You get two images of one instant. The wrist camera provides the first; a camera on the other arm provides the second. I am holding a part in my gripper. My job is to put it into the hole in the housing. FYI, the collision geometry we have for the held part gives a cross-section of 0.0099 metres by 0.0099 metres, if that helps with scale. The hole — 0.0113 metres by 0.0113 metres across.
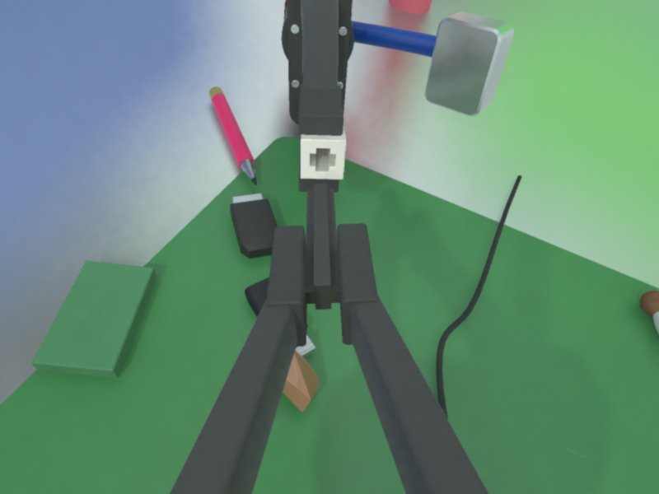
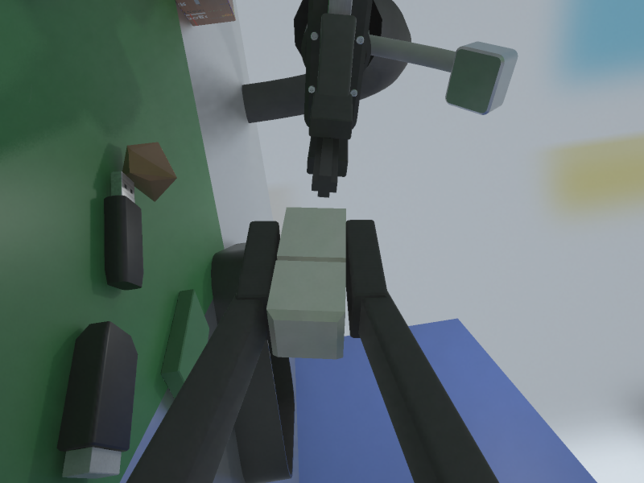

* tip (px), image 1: (320, 194)
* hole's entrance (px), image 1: (322, 160)
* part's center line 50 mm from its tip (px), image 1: (322, 291)
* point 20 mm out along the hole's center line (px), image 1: (323, 185)
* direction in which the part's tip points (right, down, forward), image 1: [-0.03, -0.65, 0.76]
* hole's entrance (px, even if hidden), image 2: (316, 230)
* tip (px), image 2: (324, 186)
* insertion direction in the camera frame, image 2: [-0.05, 0.65, -0.76]
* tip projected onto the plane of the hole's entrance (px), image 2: (320, 233)
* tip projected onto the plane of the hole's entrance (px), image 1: (319, 157)
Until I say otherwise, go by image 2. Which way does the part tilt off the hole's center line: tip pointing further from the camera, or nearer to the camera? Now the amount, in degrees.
0°
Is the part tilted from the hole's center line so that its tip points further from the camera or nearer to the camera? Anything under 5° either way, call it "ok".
ok
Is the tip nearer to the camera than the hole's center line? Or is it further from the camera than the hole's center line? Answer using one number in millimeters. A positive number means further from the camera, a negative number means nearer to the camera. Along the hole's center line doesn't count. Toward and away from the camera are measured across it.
+1
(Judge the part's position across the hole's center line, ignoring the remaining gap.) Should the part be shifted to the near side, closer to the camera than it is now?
Yes
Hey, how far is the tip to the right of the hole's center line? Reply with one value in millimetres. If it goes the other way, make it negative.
+1
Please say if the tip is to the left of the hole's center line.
no
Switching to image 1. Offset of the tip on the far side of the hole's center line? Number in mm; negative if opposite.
-1
